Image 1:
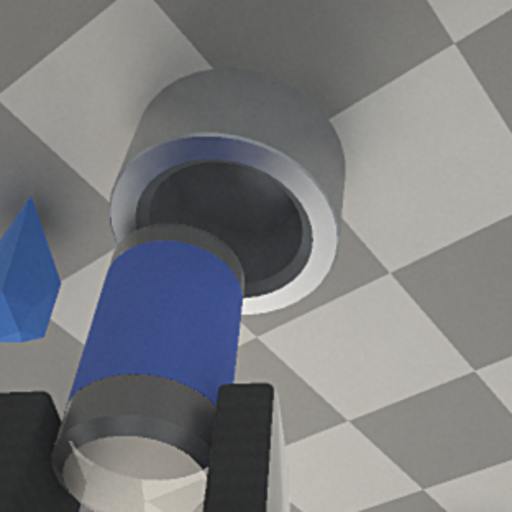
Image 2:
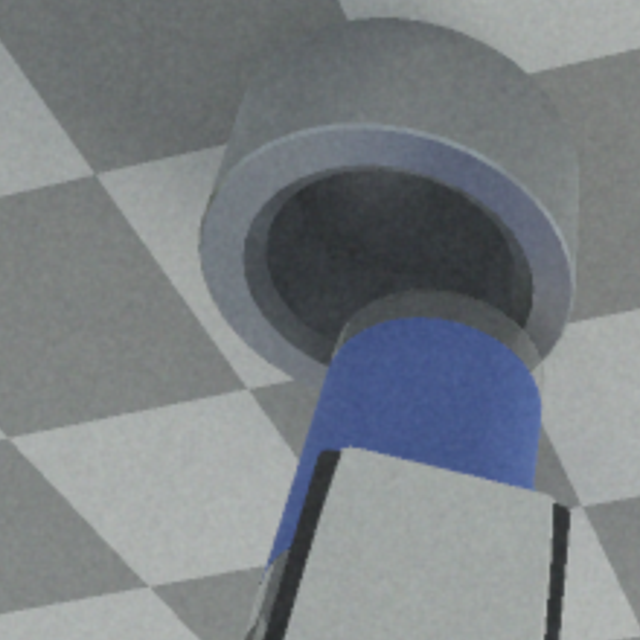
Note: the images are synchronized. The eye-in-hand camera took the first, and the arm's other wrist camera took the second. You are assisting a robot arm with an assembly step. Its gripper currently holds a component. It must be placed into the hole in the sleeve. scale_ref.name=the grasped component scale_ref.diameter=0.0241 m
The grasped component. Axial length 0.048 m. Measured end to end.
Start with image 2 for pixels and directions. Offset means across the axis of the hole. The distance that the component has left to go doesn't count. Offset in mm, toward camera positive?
-9.9 mm

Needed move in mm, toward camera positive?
9.9 mm

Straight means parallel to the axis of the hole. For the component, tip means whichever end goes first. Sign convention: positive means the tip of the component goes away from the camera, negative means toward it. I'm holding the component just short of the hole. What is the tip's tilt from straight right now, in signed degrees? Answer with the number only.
4

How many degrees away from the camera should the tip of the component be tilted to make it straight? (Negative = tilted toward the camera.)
-4°

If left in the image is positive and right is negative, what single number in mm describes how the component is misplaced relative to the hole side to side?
-7.0 mm

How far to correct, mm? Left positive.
7.0 mm

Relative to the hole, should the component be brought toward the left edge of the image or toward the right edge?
It should be brought toward the left edge.

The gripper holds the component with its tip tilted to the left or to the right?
The tip is tilted to the right.

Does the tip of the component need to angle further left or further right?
Further left

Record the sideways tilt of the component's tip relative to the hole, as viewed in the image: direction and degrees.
Right, 3°
